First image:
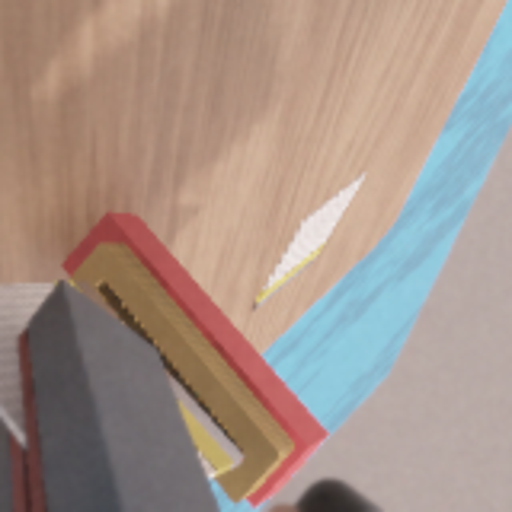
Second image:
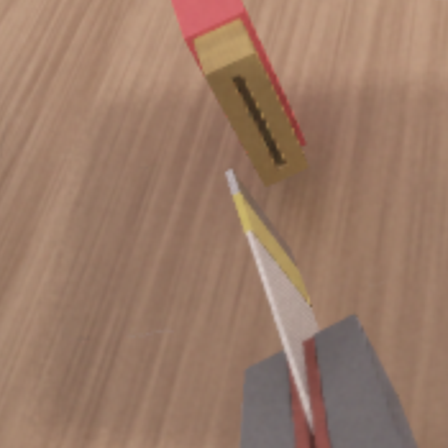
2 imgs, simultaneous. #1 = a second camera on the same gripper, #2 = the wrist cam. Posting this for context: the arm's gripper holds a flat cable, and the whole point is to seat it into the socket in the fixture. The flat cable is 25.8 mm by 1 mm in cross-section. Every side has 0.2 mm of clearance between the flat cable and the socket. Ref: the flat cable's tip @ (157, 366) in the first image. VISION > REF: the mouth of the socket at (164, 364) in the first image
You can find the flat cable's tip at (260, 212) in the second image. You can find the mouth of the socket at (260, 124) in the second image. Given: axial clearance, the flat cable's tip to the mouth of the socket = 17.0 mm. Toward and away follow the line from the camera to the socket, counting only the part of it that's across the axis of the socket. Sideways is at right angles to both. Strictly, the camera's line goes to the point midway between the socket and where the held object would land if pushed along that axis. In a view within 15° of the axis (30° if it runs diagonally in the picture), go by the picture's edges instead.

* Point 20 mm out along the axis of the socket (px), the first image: (107, 377)
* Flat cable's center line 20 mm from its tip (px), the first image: (91, 380)
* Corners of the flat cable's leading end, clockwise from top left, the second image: (225, 172), (231, 169), (290, 248), (285, 251)
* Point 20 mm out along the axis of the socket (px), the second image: (299, 225)
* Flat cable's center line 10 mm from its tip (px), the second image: (281, 272)
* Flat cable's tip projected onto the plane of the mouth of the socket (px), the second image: (230, 127)
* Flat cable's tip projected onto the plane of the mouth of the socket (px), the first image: (201, 356)

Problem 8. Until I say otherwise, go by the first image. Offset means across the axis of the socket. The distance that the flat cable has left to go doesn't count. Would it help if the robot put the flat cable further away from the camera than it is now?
Yes

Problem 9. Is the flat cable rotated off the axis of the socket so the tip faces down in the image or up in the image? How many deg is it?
0.7° down

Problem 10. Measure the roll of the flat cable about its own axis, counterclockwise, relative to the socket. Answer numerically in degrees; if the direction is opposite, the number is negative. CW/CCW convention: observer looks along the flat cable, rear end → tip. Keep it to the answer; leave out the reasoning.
3.8

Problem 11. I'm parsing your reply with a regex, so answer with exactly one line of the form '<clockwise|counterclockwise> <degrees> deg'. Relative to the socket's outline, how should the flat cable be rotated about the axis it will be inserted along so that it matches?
clockwise 3.8 deg

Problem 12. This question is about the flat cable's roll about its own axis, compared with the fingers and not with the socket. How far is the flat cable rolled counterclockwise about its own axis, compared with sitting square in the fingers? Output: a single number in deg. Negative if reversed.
0.0
